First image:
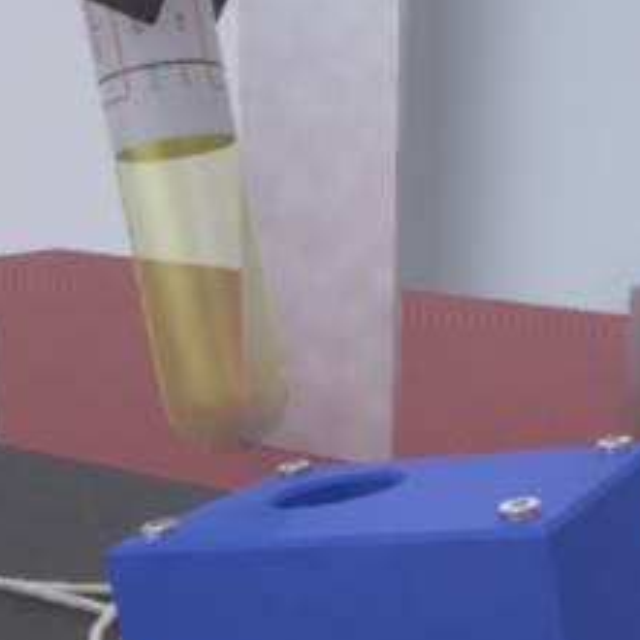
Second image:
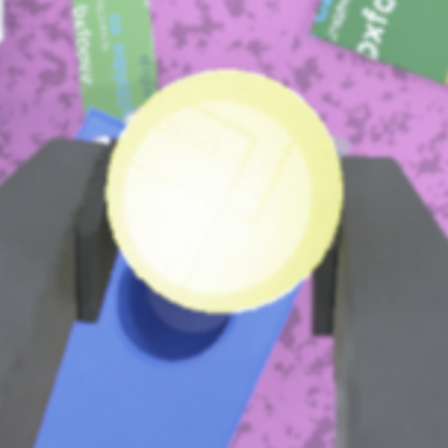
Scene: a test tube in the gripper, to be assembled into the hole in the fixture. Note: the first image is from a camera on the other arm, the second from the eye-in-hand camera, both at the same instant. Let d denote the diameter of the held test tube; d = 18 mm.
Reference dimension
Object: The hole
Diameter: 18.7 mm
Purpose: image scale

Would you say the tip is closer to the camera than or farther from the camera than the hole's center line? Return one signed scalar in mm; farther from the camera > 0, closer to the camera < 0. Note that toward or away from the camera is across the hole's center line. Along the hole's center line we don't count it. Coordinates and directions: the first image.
8

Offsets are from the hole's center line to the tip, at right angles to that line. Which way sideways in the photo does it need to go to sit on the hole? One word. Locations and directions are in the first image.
right

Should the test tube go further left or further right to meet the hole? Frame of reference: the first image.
right

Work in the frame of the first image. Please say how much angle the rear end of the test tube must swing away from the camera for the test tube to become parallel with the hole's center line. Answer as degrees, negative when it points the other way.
-5
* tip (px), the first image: (237, 451)
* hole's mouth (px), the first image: (336, 488)
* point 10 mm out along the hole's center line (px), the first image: (323, 420)
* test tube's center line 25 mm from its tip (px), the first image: (203, 283)
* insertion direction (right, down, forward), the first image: [0.16, 0.98, 0.15]
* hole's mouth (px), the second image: (174, 299)
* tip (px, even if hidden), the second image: (207, 206)
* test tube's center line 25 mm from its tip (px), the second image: (210, 203)
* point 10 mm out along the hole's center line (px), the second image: (167, 305)
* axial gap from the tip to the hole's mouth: 7 mm
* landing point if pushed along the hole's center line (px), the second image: (210, 206)
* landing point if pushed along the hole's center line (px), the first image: (246, 496)

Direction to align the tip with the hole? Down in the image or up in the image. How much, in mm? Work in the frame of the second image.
14 mm down

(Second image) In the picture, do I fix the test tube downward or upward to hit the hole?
Fix it downward in the picture.
